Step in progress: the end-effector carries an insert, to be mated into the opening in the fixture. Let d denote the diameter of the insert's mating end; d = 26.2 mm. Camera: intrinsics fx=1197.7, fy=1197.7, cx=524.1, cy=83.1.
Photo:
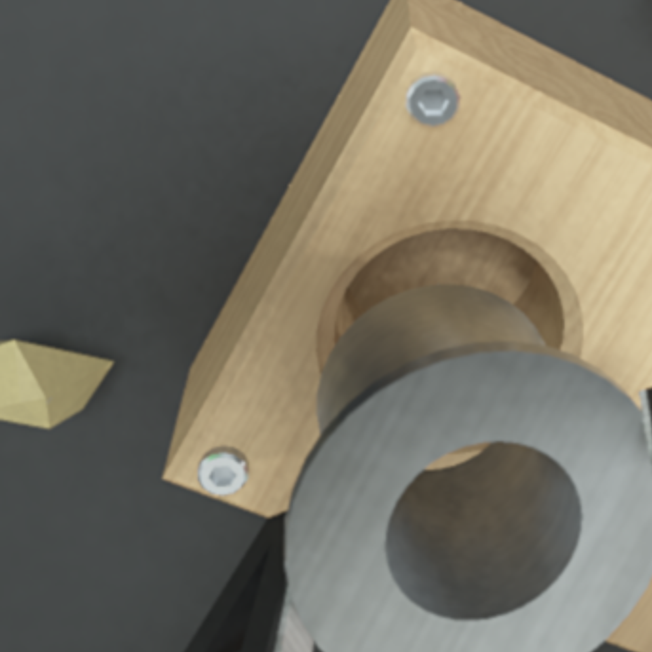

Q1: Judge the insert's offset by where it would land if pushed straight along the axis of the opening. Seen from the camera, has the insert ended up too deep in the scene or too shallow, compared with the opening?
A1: Too deep
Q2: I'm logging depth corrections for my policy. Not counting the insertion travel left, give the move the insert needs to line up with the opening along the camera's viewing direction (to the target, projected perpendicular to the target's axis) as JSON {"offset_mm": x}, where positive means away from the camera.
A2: {"offset_mm": -1}
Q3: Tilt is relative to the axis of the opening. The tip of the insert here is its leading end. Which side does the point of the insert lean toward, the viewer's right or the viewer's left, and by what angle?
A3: The viewer's left, 7.2°
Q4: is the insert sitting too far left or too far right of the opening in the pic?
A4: too far left
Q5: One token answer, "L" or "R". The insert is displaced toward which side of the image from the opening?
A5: L
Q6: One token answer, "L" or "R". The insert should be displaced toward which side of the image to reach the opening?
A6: R
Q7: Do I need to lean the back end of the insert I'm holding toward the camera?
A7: No.
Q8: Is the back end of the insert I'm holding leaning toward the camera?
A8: Yes.
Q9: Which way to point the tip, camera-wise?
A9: Toward the camera.
